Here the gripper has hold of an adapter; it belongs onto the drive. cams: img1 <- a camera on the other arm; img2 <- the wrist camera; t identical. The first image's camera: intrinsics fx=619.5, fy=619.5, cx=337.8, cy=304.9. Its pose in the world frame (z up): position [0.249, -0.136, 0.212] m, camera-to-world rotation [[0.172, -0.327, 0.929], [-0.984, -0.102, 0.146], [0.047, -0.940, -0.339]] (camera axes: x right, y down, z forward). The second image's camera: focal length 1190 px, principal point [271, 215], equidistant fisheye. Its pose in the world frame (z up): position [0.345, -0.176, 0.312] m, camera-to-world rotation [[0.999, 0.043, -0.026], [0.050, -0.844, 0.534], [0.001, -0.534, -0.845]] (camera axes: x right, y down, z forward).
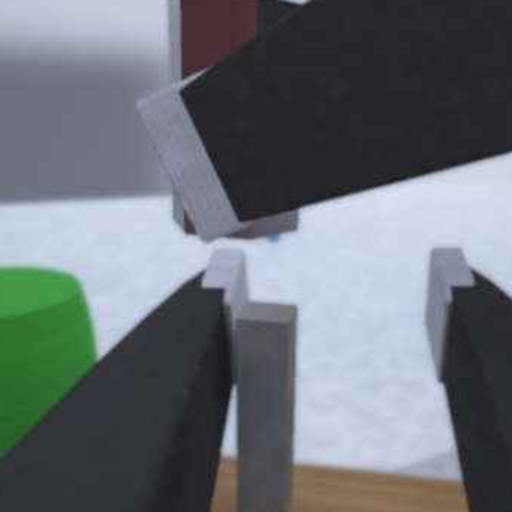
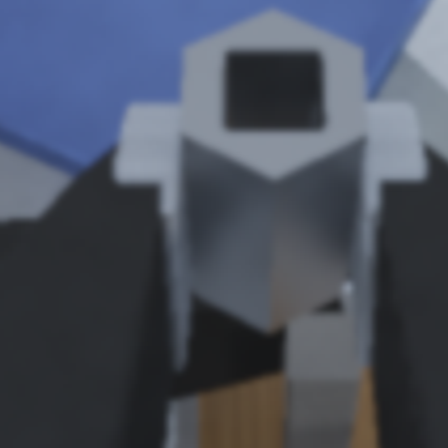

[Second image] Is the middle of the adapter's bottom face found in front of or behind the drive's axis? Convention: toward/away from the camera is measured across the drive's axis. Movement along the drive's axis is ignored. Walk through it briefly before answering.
The second image: lower end at [268, 256], drive at [324, 346]
The first image: lower end at [235, 226], drive at [267, 311]
Let g be the gap along the axis, d the offset away from the second image's camera, and s the offset to the right in the second image
s ≈ -7.3 mm
In the second image it looks 9.9 mm out along the axis: 0.44 g + 0.9 d + 0.05 s = 9.9
In the first image it looks 13.4 mm out along the axis: 0.94 g + 0.1 d + 0.34 s = 13.4
Solving: g = 16.5 mm, d = 3.3 mm
Final answer: behind

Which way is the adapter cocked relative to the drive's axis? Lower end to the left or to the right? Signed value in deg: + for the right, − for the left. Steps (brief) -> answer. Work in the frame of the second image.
Lower end at [268, 256]
30 mm back along its center line: [273, 102]
If it were straight, that would be at [268, 99]
The difference has a component of 5.4 px to the right
At about 10.26 px/mm, that's 5.4 / 10.26 = 0.5 mm
Its upper end leans asin(0.5 / 30) = 1° that way, so its lower end points to the left
Final answer: -1
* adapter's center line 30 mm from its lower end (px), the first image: [236, 17]
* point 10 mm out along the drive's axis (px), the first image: [267, 256]
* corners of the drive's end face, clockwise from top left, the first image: [247, 300], [298, 304], [288, 323], [233, 318]
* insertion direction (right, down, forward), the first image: [-0.05, 0.94, 0.34]
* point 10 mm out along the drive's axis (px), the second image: [327, 310]
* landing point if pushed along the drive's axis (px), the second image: [268, 321]
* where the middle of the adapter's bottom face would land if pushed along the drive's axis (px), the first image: [235, 324]

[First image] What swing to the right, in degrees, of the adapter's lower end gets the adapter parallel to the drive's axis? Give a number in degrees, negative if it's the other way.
1

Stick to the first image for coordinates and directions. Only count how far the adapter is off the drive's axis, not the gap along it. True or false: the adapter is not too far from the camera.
True

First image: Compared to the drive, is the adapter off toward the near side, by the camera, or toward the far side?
Toward the near side, 6.0 mm.
